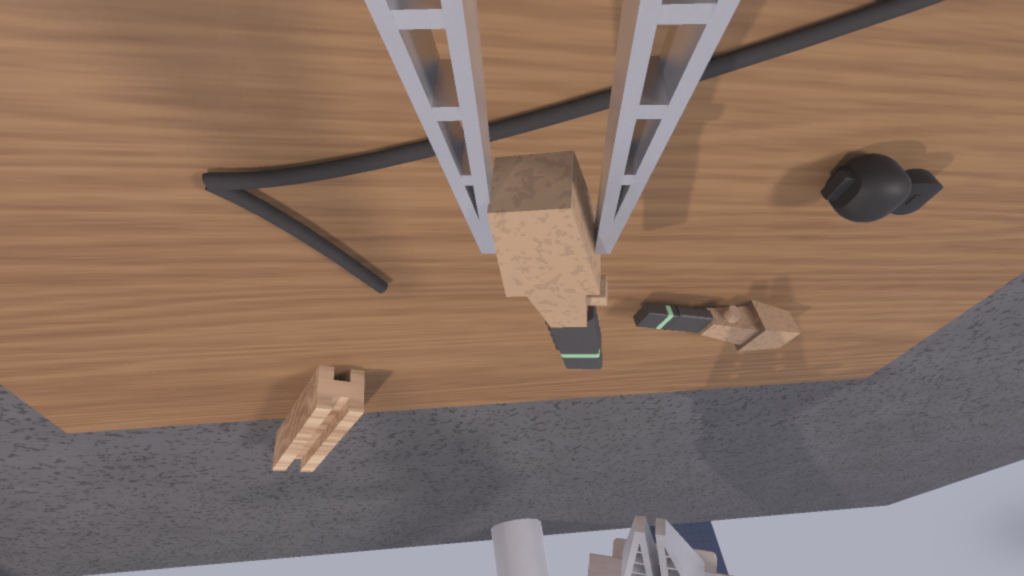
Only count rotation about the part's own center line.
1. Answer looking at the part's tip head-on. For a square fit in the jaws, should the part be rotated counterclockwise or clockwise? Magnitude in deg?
3.4° clockwise
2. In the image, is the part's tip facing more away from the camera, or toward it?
Away
